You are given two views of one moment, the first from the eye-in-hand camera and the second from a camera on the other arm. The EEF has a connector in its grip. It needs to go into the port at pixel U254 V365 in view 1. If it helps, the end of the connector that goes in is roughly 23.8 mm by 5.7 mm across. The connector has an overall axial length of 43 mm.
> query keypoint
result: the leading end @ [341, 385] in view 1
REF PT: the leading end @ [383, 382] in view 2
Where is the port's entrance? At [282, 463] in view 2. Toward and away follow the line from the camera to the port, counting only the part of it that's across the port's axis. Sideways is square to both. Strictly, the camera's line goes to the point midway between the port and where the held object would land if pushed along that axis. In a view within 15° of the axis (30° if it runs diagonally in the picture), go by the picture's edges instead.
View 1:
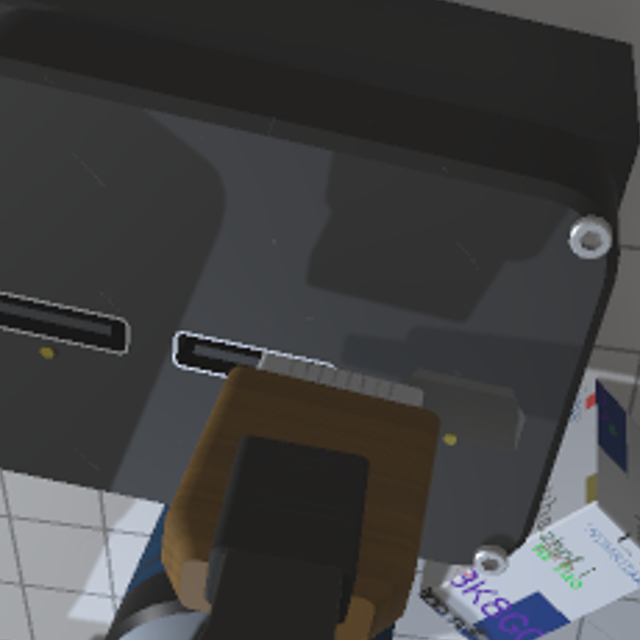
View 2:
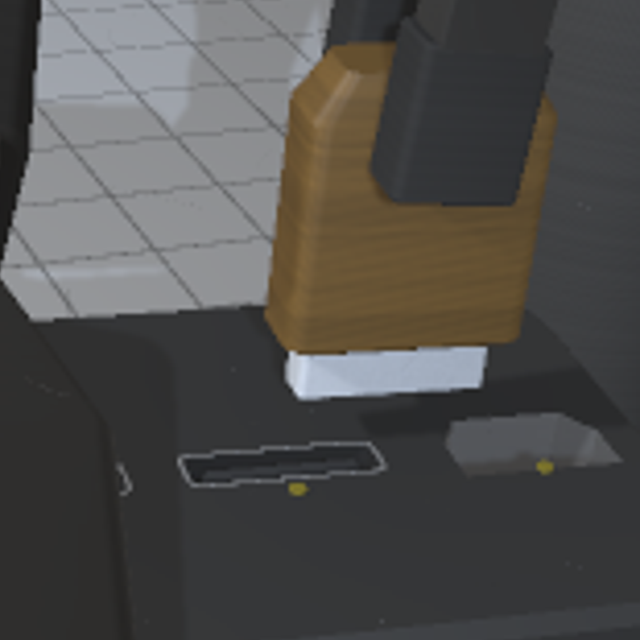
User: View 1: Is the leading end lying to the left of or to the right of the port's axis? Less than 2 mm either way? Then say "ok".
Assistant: Right
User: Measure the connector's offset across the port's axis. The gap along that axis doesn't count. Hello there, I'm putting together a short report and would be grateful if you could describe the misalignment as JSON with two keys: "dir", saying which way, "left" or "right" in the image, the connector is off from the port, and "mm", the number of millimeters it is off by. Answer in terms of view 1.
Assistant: {"dir": "right", "mm": 13.0}
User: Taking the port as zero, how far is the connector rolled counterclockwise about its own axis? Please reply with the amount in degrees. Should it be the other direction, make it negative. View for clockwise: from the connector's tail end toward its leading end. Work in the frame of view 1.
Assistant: -1
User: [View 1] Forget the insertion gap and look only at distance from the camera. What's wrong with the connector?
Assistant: Too close to the camera.
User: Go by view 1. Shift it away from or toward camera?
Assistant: Away
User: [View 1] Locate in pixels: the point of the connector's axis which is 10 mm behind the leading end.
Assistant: [328, 427]
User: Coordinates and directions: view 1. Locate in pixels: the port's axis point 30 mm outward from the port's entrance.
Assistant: [200, 495]
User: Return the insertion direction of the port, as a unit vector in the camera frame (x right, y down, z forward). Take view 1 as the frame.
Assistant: [0.09, -0.59, 0.80]
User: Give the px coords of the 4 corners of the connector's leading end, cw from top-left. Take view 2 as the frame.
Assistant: [283, 376], [466, 364], [483, 388], [297, 400]
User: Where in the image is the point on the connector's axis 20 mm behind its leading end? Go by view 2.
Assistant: [405, 236]
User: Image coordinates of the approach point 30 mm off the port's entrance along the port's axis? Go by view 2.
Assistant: [310, 241]
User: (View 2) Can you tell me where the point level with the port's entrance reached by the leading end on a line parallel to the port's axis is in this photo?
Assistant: [376, 431]
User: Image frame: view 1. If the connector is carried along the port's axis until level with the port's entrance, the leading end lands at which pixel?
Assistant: [349, 357]
